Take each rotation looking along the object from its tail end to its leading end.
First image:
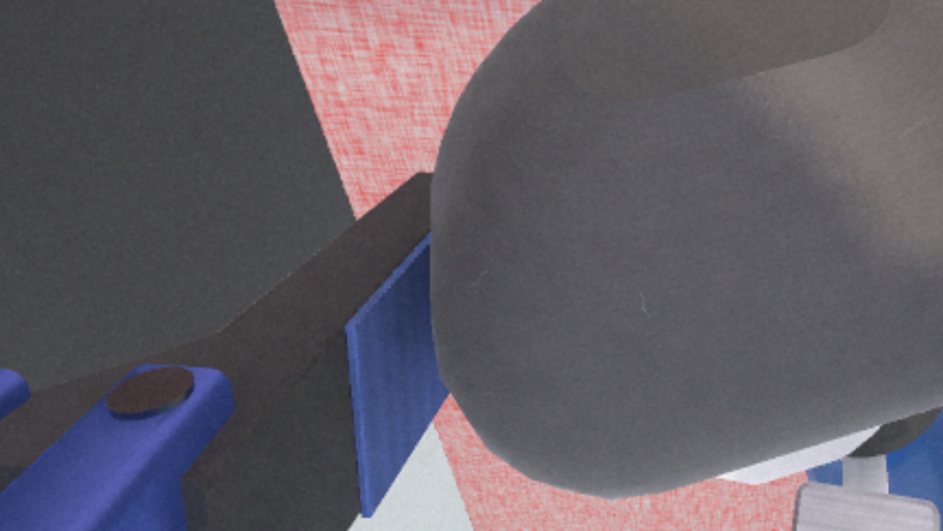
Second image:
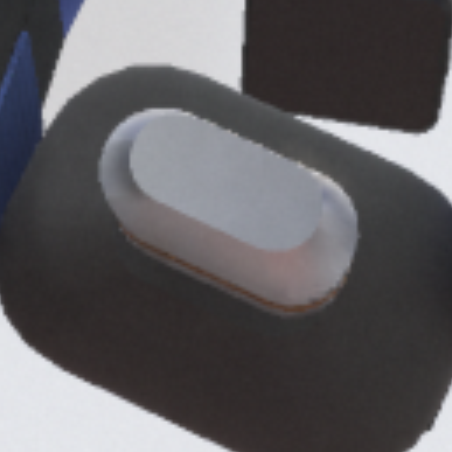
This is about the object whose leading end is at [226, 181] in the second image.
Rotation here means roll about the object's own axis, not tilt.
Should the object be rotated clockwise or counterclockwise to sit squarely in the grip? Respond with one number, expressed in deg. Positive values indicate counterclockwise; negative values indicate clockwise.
-19
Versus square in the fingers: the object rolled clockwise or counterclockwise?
counterclockwise
